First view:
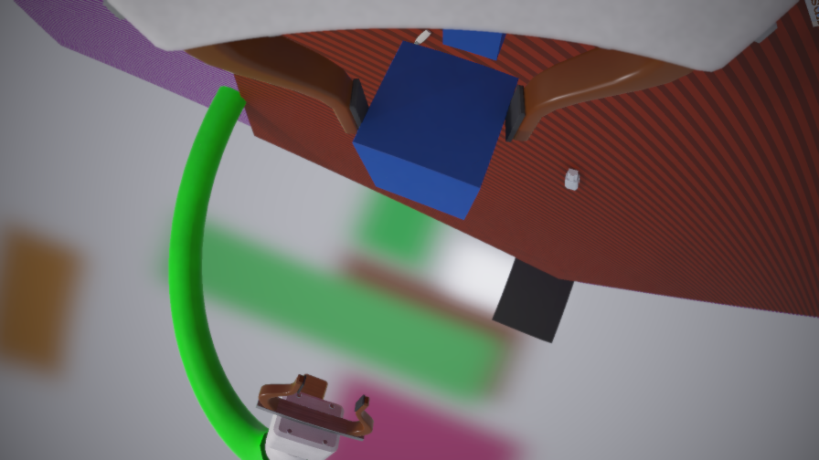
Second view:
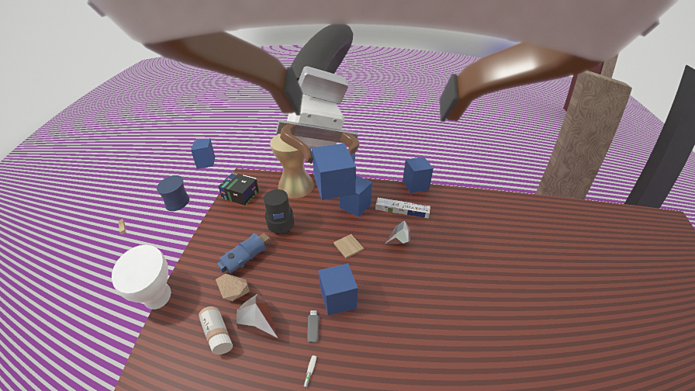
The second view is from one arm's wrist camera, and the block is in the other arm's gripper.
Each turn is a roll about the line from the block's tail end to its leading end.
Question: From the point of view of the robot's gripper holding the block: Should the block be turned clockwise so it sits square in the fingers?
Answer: no

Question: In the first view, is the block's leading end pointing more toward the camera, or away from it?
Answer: away

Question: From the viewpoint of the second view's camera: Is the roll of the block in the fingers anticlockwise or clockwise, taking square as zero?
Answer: anticlockwise

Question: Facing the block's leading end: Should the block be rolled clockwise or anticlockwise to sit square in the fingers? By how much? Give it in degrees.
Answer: clockwise, 18.7°

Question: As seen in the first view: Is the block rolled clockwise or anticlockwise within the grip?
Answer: clockwise
